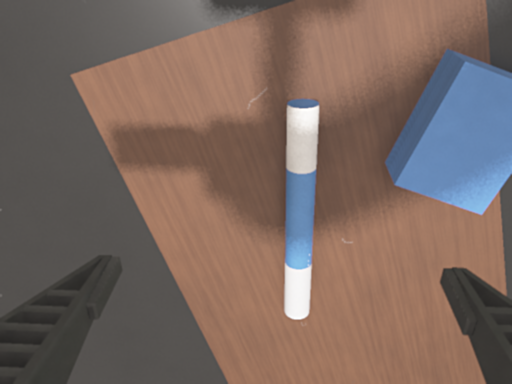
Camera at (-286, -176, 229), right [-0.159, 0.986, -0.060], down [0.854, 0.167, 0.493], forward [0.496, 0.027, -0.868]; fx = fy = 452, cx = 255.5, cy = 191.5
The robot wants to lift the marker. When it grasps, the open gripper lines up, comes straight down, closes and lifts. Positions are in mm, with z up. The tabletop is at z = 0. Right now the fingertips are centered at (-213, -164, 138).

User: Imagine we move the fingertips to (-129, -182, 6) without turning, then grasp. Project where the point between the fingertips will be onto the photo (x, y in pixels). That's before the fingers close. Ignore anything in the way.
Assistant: (227, 231)

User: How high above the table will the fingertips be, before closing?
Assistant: 6 mm

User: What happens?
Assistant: A finger hits the marker on the way in.

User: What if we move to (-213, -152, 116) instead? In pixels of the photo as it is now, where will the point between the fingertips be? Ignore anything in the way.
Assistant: (319, 227)

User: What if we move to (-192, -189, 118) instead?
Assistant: (191, 266)

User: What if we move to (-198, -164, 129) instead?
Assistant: (269, 286)

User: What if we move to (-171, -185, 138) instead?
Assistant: (185, 365)

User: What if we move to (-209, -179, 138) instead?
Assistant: (221, 271)

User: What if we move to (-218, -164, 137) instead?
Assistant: (281, 250)
